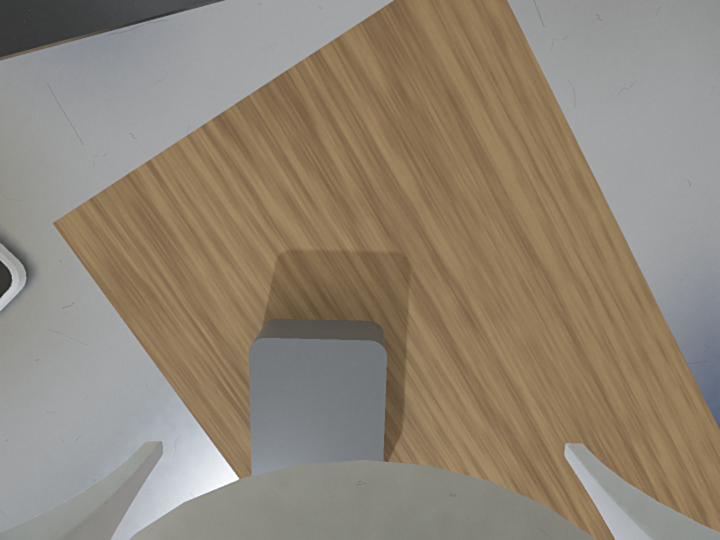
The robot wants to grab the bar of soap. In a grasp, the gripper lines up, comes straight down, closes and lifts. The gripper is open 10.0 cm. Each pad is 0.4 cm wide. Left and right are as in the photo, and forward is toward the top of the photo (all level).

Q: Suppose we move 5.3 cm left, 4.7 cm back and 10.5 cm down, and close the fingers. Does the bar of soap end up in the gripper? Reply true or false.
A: false

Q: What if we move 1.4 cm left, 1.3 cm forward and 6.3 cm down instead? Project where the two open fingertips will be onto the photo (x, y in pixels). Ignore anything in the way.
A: (190, 320) and (459, 321)

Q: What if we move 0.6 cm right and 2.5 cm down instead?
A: (218, 399) and (552, 401)
